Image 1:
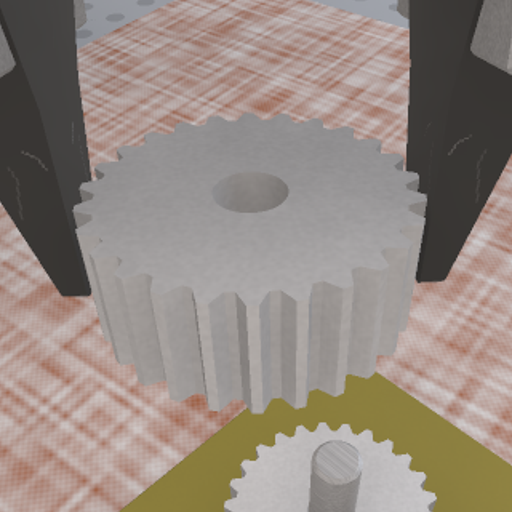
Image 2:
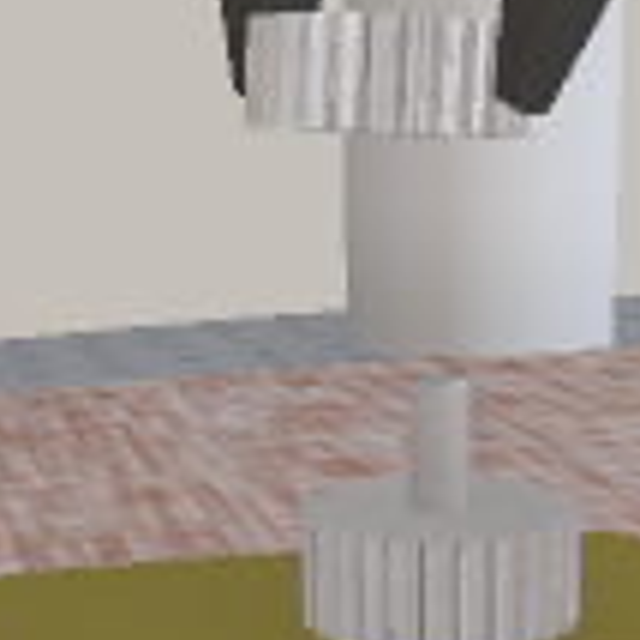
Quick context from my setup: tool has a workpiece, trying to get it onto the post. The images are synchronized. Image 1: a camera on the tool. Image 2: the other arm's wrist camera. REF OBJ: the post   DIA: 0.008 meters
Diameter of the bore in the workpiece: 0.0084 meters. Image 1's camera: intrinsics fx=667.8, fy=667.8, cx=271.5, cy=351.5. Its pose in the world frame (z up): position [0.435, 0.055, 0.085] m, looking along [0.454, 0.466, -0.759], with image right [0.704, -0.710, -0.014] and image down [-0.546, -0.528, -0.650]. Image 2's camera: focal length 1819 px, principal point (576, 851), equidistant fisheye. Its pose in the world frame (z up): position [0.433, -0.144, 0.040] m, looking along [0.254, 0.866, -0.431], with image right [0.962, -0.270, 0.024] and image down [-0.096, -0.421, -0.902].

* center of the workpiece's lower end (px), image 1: (254, 296)
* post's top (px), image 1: (337, 459)
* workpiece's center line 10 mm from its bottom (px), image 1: (251, 228)
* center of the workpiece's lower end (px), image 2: (386, 133)
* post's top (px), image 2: (440, 378)
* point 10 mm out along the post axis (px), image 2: (441, 302)
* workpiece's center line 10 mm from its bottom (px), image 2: (390, 58)
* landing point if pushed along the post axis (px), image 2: (386, 364)
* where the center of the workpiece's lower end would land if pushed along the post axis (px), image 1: (261, 436)
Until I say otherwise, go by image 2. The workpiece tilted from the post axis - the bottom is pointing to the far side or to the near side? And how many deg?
4° to the near side
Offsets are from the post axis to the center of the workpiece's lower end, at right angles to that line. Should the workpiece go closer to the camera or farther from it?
Closer
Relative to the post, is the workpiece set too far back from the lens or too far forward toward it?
Too far back from the lens, 10.4 mm.
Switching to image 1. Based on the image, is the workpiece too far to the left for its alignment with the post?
Yes
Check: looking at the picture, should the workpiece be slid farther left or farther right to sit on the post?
Farther right
